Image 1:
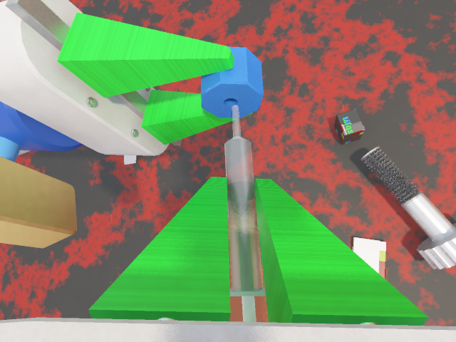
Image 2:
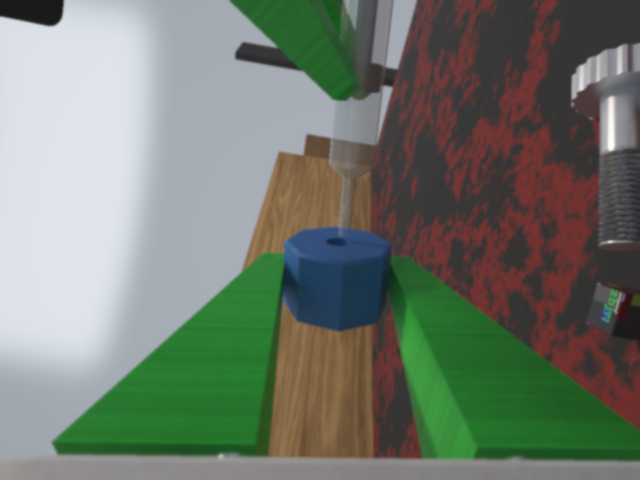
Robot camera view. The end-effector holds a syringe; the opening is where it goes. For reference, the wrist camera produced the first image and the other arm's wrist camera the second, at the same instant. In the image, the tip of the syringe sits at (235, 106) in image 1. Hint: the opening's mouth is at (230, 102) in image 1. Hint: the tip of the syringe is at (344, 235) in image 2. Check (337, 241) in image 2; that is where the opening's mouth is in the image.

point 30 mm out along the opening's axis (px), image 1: (232, 161)
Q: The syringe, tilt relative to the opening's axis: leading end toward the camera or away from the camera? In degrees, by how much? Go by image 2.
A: toward, 1.5°
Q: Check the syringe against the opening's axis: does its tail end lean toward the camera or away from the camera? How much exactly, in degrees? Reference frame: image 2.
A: away, 1.5°
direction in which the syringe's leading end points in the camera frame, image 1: [-0.05, -0.94, 0.33]
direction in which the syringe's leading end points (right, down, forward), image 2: [-0.08, 0.95, 0.30]
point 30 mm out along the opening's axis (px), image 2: (344, 130)
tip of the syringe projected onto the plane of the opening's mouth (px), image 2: (343, 240)
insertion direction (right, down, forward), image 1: [-0.02, -0.94, 0.35]
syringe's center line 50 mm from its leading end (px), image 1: (242, 212)
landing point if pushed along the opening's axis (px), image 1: (235, 104)
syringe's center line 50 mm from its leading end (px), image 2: (364, 39)
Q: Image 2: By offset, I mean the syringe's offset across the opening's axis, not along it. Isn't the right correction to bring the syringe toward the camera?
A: Yes
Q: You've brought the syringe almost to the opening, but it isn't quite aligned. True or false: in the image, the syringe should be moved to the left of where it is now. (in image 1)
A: True
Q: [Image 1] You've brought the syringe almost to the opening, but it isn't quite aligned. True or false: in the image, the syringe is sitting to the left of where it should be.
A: False
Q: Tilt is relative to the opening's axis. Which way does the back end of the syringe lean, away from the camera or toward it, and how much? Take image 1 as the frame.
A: Away from the camera, 1.6 degrees.
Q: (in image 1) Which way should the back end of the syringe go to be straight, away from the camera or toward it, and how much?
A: Toward the camera, 1.6 degrees.
